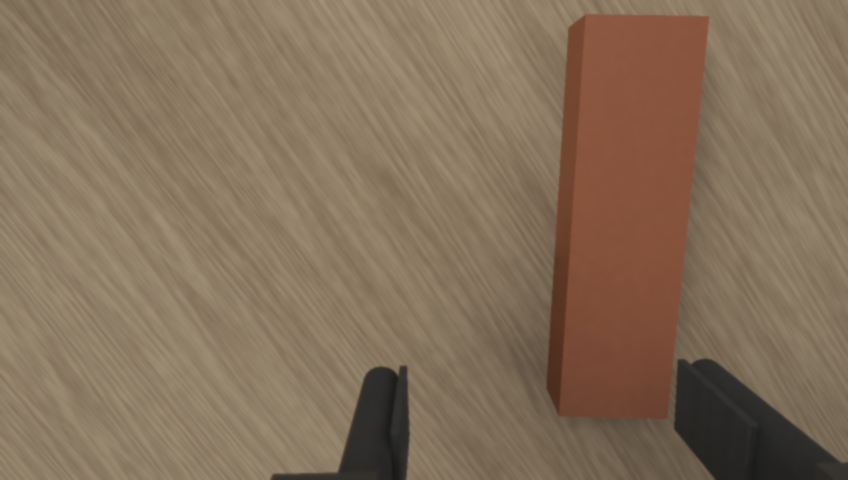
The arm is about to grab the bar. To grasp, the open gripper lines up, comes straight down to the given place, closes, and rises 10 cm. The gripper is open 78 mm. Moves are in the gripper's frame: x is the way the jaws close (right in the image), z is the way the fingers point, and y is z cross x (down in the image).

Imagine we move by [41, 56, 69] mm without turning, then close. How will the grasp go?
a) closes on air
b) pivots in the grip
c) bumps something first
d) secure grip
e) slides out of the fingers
a

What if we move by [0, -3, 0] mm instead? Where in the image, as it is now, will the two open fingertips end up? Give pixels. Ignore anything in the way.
[408, 391] and [675, 385]

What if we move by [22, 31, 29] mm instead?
[477, 441] and [699, 437]
